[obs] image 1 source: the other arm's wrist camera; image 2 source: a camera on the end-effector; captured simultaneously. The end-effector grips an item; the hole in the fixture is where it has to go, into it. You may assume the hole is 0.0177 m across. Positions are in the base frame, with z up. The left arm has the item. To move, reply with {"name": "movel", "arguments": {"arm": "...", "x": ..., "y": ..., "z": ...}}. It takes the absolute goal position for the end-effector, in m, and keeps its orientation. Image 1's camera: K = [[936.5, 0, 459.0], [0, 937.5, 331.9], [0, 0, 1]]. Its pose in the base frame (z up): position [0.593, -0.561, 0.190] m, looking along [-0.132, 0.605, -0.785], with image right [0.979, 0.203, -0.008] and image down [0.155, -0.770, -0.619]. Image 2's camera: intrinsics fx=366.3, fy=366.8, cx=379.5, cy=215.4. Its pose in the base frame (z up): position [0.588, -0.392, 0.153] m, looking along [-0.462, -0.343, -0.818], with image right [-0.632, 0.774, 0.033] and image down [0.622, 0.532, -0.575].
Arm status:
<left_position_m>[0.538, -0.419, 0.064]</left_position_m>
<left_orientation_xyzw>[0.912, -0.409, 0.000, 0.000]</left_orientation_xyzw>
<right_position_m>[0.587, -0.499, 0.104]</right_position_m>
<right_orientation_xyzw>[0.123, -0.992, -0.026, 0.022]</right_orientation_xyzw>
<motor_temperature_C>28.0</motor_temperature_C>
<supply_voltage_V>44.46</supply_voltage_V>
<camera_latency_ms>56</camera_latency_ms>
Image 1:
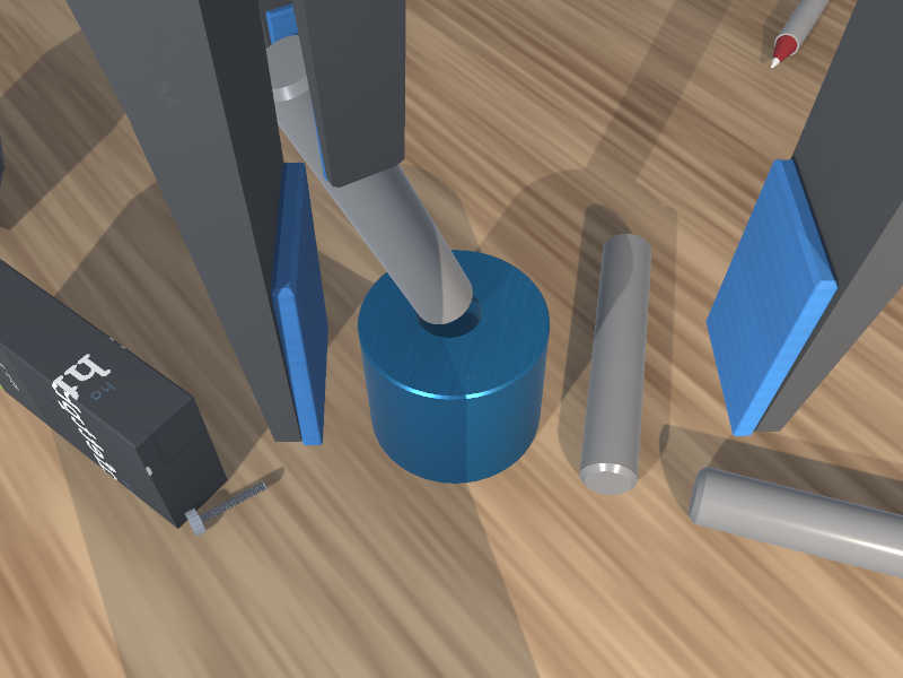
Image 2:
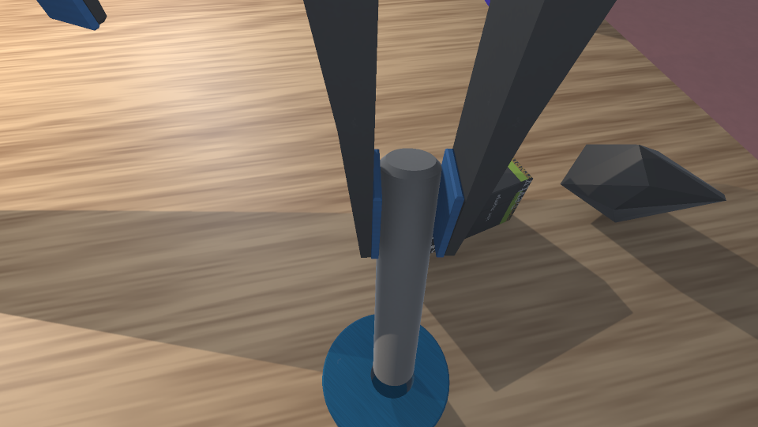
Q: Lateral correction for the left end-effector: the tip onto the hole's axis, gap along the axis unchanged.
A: {"name": "movel", "arguments": {"arm": "left", "x": 0.539, "y": -0.418, "z": 0.064}}
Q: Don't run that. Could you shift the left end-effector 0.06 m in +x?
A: {"name": "movel", "arguments": {"arm": "left", "x": 0.598, "y": -0.419, "z": 0.064}}
